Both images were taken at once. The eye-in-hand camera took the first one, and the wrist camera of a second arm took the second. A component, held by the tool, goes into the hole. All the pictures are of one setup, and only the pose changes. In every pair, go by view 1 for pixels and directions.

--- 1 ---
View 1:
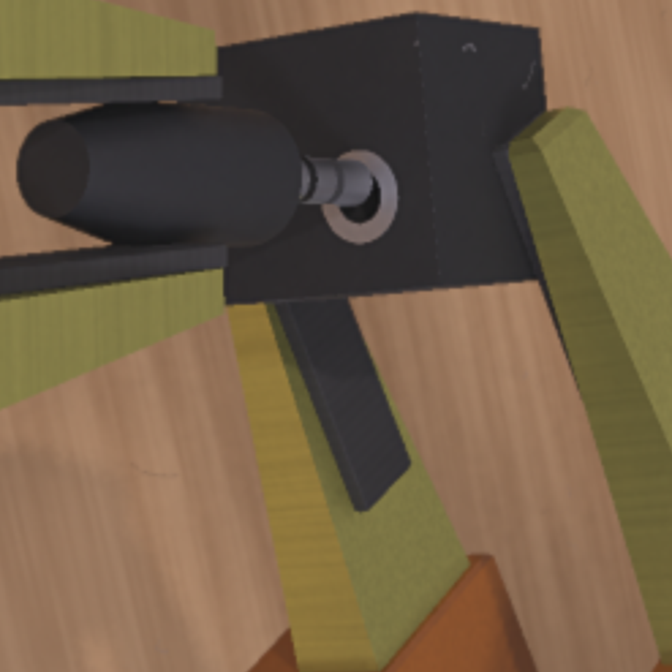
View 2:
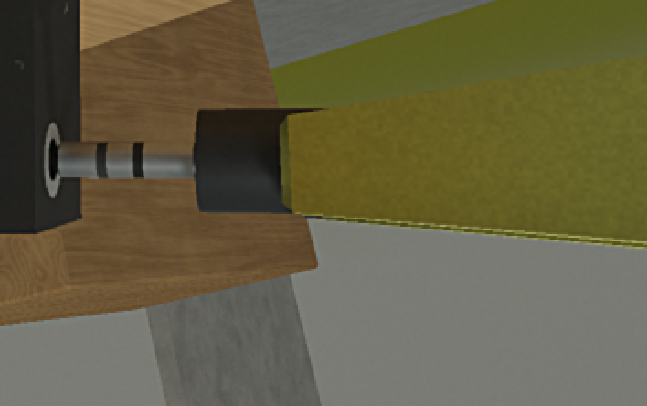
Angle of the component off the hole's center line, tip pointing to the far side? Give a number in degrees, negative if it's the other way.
0

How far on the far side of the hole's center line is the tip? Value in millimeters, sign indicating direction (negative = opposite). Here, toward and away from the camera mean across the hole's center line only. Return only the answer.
0.1

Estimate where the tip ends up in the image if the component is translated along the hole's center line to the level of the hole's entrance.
[358, 182]

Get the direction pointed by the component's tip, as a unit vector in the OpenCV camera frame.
[0.60, 0.08, 0.80]

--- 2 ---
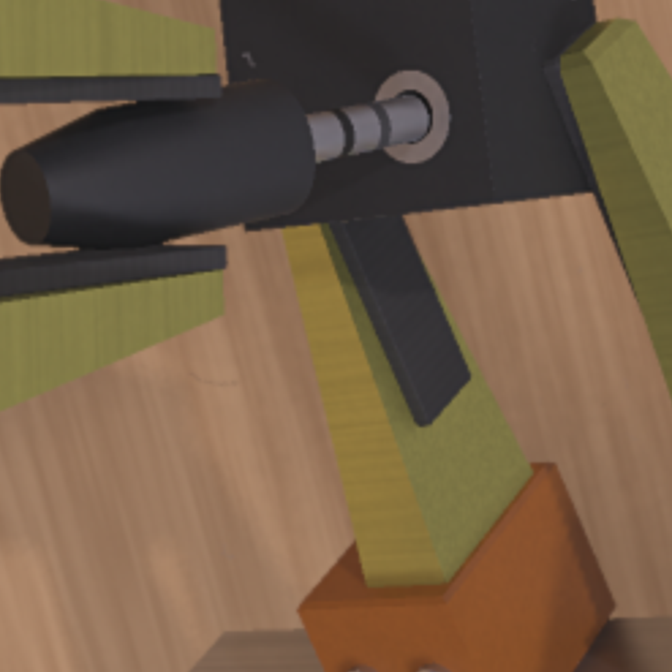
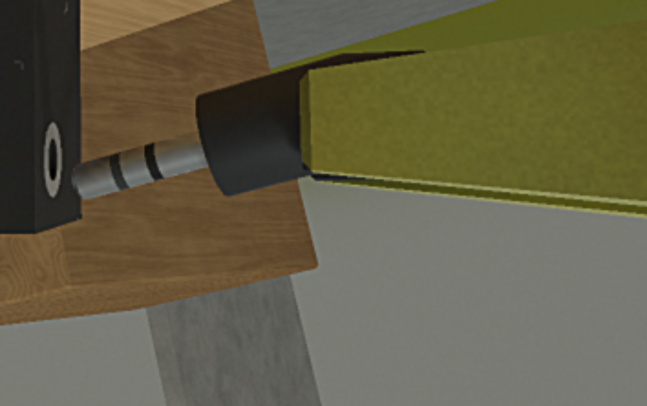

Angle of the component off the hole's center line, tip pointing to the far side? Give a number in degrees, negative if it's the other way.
-15

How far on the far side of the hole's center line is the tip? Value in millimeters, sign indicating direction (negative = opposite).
-2.2

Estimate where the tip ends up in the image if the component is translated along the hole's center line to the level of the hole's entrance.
[435, 115]

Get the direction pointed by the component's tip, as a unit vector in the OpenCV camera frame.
[0.78, -0.13, 0.61]

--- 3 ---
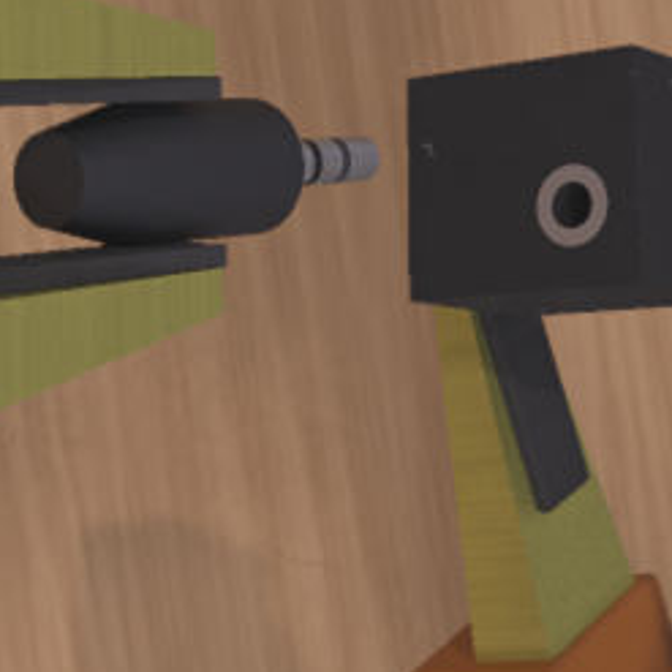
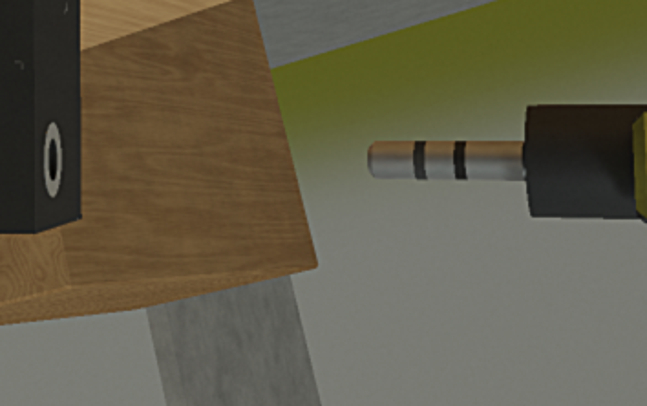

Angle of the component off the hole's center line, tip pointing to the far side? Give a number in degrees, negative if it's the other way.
3

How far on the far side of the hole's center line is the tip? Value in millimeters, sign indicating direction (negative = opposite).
0.2

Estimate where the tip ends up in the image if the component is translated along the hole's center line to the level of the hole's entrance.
[571, 202]

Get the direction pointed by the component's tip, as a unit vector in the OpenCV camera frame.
[0.62, 0.01, 0.78]

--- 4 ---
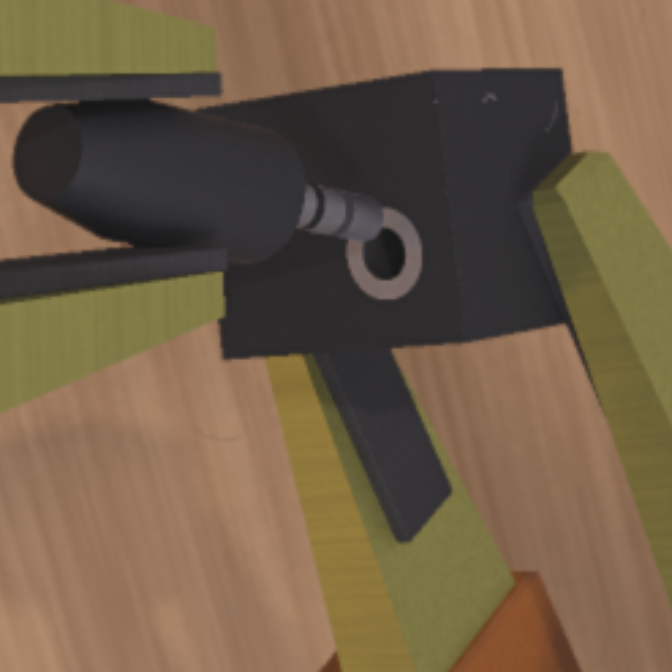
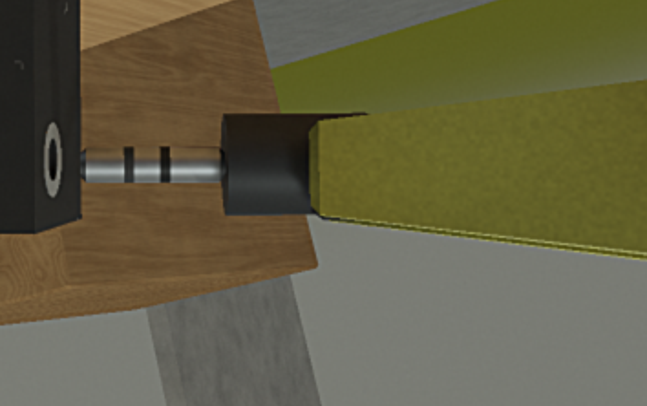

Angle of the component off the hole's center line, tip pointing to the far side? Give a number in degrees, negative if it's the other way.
0

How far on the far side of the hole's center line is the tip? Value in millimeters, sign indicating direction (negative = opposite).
-0.6

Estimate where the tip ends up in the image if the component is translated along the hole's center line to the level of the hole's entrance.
[386, 218]

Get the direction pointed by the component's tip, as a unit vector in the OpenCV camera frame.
[0.63, 0.19, 0.75]
